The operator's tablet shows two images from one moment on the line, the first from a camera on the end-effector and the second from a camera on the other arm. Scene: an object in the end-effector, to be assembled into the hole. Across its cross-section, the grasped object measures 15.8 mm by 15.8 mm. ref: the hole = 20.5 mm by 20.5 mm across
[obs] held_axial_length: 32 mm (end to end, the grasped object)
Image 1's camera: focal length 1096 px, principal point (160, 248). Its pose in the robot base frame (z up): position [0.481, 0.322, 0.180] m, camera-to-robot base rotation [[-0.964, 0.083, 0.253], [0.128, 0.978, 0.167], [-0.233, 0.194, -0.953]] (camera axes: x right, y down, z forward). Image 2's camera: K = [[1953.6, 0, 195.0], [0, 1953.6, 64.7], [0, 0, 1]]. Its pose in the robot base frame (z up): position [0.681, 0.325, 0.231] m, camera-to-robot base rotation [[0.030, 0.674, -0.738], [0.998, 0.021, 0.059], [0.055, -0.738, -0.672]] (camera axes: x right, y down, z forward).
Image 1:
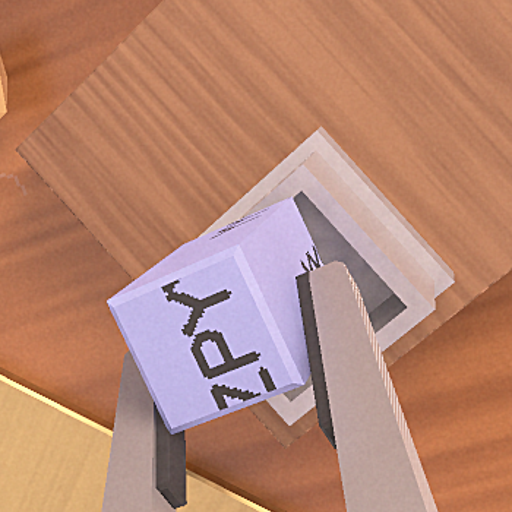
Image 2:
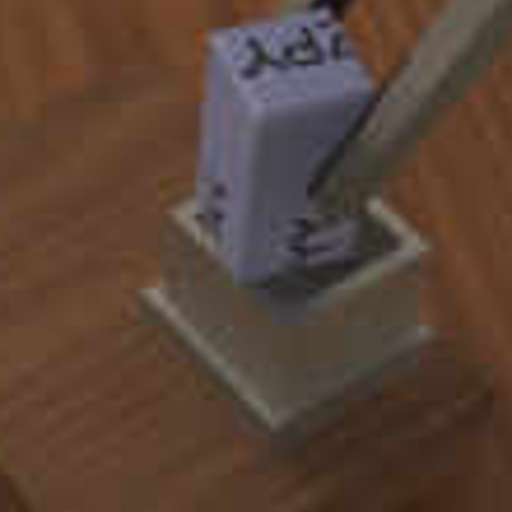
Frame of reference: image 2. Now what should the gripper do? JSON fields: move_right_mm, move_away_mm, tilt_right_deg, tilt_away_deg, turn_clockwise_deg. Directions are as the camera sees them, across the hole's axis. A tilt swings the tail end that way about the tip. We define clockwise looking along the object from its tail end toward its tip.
{"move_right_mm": 3.7, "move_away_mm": 3.9, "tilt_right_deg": -1, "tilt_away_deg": 3, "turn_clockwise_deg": -17}
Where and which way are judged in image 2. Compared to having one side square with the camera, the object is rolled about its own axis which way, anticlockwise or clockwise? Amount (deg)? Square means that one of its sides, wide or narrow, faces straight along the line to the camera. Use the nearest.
28° anticlockwise
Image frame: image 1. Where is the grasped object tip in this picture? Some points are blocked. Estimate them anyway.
(263, 274)
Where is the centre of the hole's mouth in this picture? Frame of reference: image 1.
(296, 298)
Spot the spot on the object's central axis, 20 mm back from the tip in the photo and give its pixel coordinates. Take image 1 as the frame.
(228, 314)
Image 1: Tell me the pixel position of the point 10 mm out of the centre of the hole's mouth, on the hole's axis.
(286, 317)
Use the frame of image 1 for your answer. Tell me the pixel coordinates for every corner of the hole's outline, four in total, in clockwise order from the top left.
(189, 289), (301, 190), (407, 307), (290, 402)
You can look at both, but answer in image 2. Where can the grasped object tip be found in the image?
(271, 228)
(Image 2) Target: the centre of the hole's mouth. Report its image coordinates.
(299, 229)
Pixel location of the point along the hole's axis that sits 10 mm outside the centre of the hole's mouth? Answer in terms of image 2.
(306, 177)
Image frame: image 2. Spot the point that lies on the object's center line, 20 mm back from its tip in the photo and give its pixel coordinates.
(285, 126)
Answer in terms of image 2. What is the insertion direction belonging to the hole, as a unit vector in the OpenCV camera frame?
[-0.06, 0.74, 0.67]
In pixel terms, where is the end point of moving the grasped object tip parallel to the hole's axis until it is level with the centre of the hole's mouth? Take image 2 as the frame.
(269, 247)
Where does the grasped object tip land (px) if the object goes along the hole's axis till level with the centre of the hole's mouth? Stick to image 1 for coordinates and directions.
(267, 268)
